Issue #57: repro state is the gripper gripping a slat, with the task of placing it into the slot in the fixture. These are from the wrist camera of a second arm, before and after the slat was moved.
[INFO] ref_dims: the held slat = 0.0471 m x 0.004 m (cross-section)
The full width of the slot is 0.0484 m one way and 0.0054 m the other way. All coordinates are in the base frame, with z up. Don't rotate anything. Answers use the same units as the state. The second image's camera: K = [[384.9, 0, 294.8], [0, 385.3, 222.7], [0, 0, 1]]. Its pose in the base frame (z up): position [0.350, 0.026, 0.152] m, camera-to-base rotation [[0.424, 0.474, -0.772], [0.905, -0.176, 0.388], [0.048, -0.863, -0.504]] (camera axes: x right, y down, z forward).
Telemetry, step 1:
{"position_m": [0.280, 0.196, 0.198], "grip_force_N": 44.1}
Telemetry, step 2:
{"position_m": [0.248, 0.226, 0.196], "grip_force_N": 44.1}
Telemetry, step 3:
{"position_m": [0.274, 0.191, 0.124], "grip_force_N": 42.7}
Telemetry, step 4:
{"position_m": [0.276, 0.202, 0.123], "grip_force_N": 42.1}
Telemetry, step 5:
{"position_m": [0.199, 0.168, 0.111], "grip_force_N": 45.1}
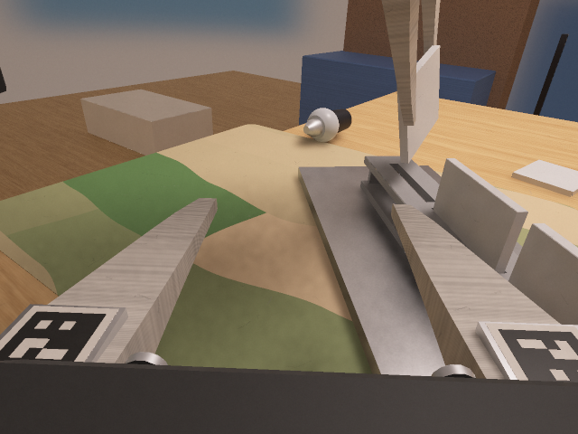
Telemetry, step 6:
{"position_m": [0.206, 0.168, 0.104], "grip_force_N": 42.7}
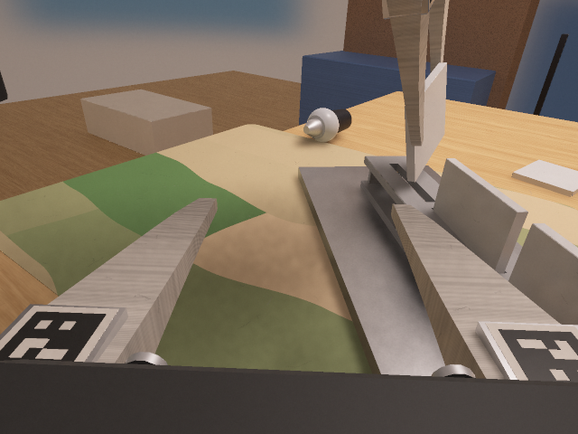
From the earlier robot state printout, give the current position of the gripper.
[0.206, 0.168, 0.104]
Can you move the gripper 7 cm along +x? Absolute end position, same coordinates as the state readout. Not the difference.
[0.276, 0.168, 0.104]
